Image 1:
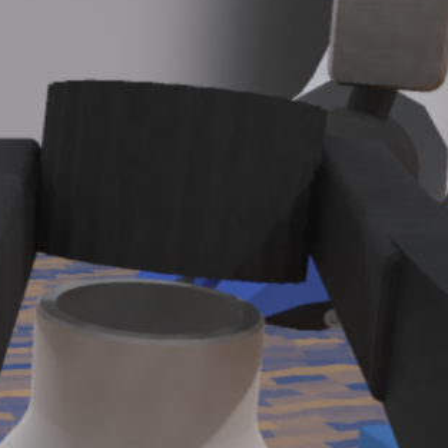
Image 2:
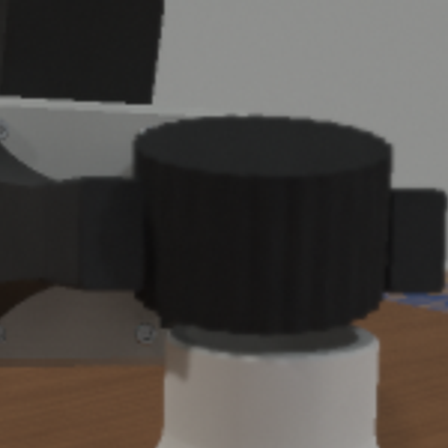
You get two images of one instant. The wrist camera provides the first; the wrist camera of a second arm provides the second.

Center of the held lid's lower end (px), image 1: x=165, y=263
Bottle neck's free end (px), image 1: x=148, y=305
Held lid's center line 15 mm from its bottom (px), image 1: x=179, y=147
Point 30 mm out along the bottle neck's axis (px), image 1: x=163, y=74
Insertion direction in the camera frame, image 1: [-0.04, 0.98, 0.21]
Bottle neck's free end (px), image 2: x=272, y=333
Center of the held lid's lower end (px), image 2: x=258, y=289
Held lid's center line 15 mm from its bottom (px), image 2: x=261, y=186
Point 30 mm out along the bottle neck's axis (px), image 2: x=278, y=119
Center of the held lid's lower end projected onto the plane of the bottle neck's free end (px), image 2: x=257, y=332
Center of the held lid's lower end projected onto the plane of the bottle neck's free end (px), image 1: x=162, y=309
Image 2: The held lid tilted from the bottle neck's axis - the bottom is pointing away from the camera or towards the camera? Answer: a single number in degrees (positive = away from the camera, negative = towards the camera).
+10
